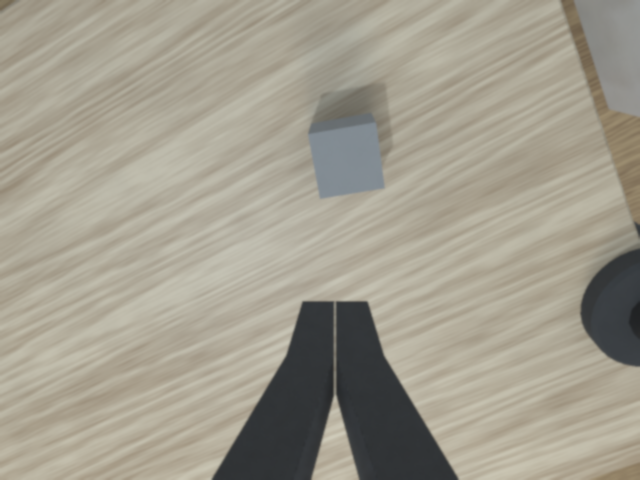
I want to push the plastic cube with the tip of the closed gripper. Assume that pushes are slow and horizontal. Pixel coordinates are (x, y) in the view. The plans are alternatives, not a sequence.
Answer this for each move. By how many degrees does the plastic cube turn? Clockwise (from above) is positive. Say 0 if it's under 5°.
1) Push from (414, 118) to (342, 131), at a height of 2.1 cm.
-44
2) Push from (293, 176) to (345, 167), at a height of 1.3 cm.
-33
